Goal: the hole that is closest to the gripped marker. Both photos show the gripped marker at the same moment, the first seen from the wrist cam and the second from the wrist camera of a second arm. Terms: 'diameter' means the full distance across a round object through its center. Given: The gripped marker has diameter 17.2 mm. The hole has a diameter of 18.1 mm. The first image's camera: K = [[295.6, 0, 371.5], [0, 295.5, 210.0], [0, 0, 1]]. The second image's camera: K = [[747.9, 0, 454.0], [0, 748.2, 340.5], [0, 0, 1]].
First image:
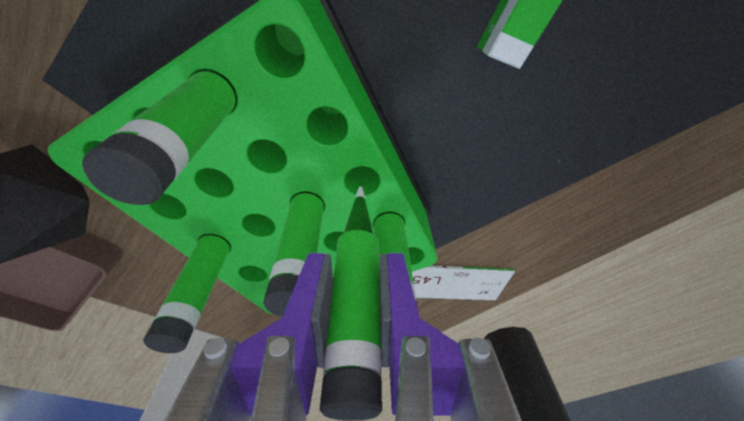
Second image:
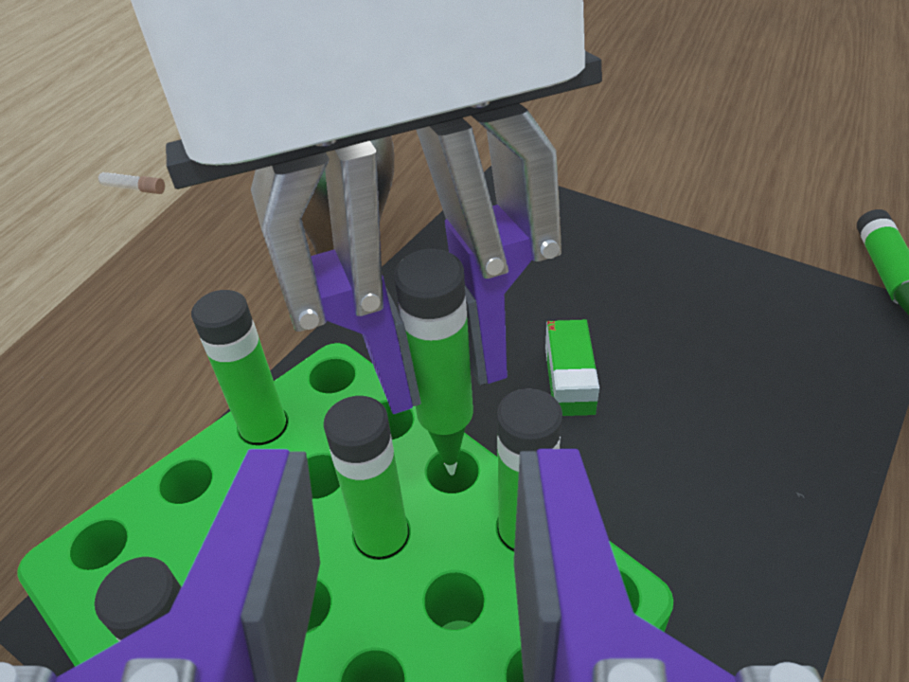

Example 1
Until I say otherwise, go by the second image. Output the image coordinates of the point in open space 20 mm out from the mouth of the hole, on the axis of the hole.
(449, 434)
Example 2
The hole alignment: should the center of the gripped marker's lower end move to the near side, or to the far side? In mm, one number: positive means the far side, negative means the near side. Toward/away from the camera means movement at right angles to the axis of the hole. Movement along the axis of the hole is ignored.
2.4
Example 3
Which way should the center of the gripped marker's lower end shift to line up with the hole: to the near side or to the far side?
Far side
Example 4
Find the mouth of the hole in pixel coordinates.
(452, 470)
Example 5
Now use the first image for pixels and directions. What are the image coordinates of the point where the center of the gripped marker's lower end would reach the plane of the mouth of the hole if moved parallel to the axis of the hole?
(360, 185)
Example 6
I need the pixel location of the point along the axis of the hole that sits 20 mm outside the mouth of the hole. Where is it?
(362, 208)
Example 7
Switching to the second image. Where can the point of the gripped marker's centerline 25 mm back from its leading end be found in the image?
(447, 431)
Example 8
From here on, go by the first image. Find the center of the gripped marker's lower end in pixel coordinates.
(360, 188)
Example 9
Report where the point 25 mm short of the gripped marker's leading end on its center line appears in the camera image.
(359, 224)
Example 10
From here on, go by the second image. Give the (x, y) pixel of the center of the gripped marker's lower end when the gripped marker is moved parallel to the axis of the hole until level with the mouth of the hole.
(452, 476)
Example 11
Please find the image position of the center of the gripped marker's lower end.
(451, 472)
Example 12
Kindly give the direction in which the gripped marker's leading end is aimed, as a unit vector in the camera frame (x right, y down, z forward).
[0.06, 0.65, 0.76]
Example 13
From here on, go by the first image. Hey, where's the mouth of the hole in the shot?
(362, 182)
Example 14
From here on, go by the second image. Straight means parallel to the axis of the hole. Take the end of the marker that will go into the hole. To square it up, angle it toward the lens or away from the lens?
Toward the lens
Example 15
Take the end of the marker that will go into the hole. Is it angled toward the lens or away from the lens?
Away from the lens
